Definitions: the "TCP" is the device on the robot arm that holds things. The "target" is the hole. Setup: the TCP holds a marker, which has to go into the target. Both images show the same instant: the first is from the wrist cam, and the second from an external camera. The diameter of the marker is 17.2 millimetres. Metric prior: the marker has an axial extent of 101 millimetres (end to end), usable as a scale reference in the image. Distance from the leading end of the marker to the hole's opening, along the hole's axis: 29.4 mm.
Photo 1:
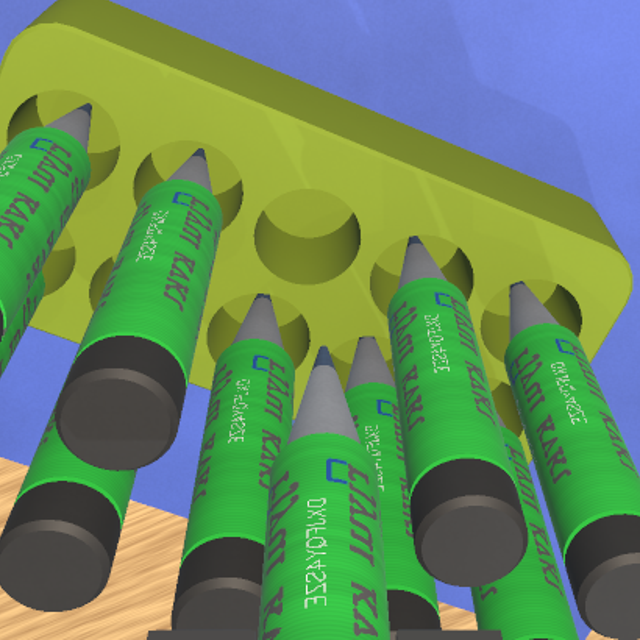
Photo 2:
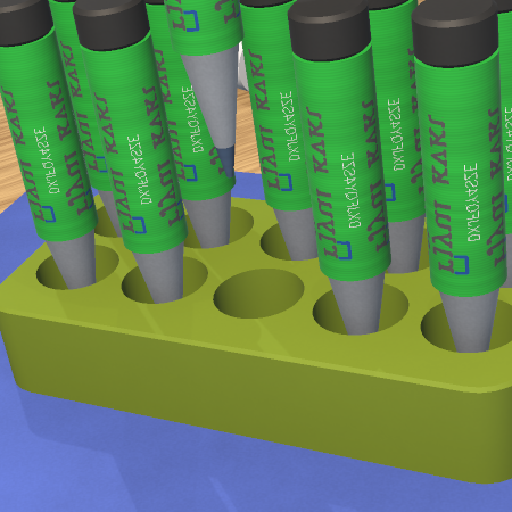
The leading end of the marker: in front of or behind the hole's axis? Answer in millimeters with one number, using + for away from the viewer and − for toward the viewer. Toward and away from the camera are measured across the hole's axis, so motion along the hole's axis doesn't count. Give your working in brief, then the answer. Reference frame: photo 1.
Photo 1: leading end at (323, 349), hole at (307, 237)
Photo 2: leading end at (230, 176), hole at (258, 292)
Let g be the gap along the axis, d the offset away from photo 1's camera, and s the offset to the right in photo 1
s ≈ 3.6 mm
In photo 1 it looks 21.4 mm out along the axis: 0.46 g + 0.89 d - 0.02 s = 21.4
In photo 2 it looks 29.9 mm out along the axis: 0.85 g + 0.53 d + 0.07 s = 29.9
Solving: g = 29.3 mm, d = 9.0 mm
Final answer: 9.0
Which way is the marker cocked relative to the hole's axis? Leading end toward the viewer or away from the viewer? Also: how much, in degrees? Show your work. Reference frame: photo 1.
If it were straight, the marker would be seen about 33° from end-on
It's seen about 33° from end-on
Its back end leans 33 - 33 = 0°
Final answer: 0°
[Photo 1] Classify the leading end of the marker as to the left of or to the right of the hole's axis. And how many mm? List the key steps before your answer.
Leading end at (323, 349), hole at (307, 237)
Gap along the axis ≈ 29.4 mm
Pushed straight in, it lands at (323, 274)
Its miss has a component of 16.3 px to the right
Scale that way ≈ 4.52 px/mm
Offset = 16.3 / 4.52 = 3.6 mm
Final answer: Right, 3.6 mm
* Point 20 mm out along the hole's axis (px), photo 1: (306, 283)
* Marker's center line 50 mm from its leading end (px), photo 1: (324, 544)
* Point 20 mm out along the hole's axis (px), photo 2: (247, 225)
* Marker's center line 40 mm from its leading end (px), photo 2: (205, 24)
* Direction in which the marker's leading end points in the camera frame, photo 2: [0.18, 0.82, 0.55]
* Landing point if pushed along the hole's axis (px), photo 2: (246, 275)
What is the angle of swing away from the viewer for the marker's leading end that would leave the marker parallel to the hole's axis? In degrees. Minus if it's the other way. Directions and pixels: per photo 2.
0
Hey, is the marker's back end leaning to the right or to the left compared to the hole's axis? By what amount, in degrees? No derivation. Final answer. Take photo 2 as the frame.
0°
